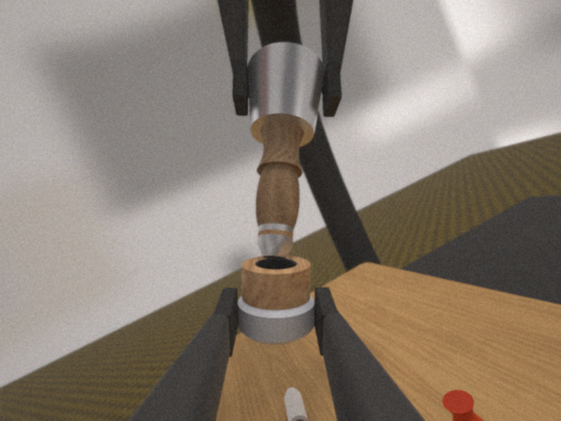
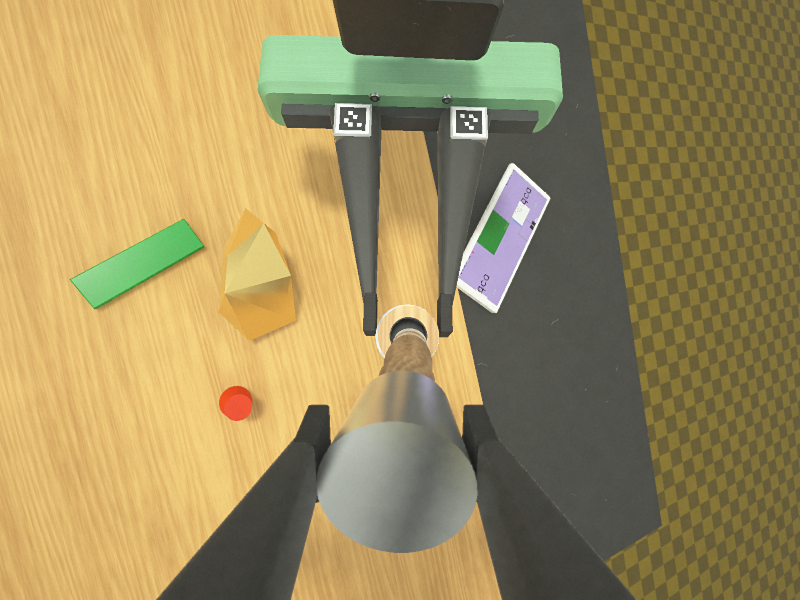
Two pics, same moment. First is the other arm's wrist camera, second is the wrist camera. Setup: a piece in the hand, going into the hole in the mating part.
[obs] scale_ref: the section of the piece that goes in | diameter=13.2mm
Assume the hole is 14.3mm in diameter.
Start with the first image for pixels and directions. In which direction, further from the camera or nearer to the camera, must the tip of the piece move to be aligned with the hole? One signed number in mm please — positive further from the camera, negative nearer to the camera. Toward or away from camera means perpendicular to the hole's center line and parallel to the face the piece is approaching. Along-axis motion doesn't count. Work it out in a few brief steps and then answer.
Tip at (274, 257), hole at (276, 263)
Gap along the axis ≈ 1.8 mm
Pushed straight in, it lands at (274, 262)
Its miss has a component of 1.1 px further from the camera
Scale that way ≈ 0.75 px/mm
Offset = 1.1 / 0.75 = 1.5 mm
Answer: -1.5

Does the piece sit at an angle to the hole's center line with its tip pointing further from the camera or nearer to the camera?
Nearer

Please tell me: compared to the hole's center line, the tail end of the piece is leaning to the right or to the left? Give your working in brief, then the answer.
Tip at (274, 257)
50 mm back along its center line: (281, 137)
If it were straight, that would be at (273, 116)
The difference has a component of 8.6 px to the right
At about 2.61 px/mm, that's 8.6 / 2.61 = 3.3 mm
Its tail end leans asin(3.3 / 50) = 4° that way, so its tip points to the left
Answer: Right

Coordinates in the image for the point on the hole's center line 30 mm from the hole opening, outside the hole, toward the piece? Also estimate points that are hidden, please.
(275, 179)

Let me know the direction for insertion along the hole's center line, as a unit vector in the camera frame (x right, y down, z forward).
[0.00, 1.00, 0.10]

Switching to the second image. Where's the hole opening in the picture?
(408, 335)

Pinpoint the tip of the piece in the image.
(410, 339)

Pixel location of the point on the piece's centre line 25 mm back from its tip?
(407, 368)

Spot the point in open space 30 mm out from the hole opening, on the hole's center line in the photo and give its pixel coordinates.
(411, 334)

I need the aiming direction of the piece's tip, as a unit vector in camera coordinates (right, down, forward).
[0.05, -0.31, 0.95]

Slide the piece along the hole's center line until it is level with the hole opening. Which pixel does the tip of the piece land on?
(410, 339)

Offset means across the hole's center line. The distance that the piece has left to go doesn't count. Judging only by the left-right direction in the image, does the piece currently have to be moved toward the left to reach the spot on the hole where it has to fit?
Yes

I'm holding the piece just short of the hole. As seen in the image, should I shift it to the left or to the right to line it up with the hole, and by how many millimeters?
To the left, 0.7 mm
